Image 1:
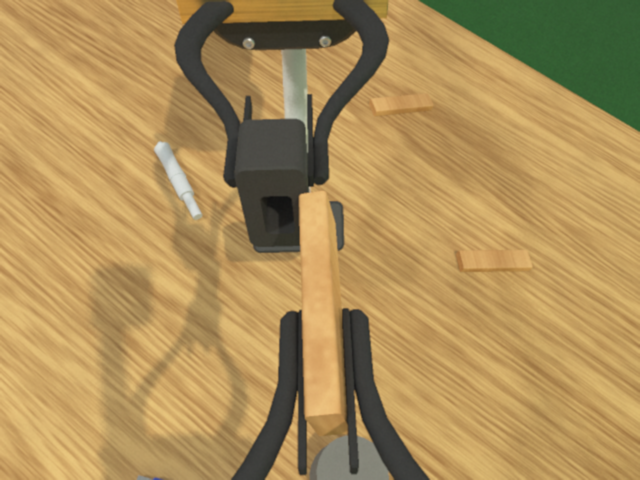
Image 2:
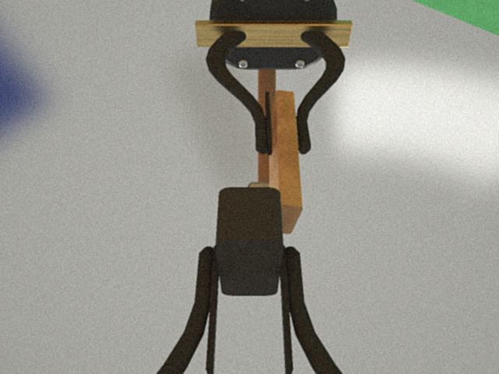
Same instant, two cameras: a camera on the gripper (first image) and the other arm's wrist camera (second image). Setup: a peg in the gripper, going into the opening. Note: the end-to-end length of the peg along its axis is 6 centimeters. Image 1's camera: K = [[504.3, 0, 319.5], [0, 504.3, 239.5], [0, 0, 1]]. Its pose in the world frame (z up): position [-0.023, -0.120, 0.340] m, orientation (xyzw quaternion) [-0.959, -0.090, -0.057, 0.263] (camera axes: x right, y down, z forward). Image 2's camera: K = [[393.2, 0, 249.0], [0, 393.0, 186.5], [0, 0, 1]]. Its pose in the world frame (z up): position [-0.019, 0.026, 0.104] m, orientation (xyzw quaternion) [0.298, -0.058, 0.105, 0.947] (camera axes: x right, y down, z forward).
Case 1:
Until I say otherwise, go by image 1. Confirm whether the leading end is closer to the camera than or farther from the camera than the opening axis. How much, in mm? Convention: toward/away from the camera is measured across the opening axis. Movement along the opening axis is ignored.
2.8 mm closer
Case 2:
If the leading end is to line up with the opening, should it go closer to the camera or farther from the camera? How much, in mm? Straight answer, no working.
2.8 mm farther
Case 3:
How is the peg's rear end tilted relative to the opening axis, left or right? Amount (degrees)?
1.4° right
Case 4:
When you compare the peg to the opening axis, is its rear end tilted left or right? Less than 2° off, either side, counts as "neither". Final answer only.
neither
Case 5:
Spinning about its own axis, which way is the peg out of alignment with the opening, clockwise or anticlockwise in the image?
It's out anticlockwise.
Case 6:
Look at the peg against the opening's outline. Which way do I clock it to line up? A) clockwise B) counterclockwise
A
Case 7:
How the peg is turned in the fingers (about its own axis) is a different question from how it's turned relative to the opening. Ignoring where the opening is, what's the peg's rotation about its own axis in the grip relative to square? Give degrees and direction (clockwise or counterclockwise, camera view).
9.8° counterclockwise
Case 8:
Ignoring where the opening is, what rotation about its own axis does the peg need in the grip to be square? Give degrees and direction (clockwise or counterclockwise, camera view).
9.8° clockwise
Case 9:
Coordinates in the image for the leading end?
(317, 210)
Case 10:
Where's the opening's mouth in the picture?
(278, 215)
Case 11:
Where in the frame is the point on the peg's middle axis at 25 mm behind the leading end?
(321, 287)
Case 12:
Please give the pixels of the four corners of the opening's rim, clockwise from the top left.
(259, 196), (291, 195), (295, 233), (266, 234)
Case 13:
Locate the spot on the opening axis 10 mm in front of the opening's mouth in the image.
(277, 244)
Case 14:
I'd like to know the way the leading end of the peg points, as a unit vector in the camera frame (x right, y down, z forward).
[-0.04, -0.82, 0.57]
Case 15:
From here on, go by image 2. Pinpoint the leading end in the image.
(285, 220)
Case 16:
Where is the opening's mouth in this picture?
(251, 217)
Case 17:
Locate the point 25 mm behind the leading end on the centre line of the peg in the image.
(283, 165)
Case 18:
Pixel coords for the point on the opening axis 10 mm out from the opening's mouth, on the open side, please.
(251, 193)
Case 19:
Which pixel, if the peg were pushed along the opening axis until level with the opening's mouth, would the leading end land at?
(285, 220)
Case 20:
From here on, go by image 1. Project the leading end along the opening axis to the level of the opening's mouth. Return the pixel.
(317, 210)
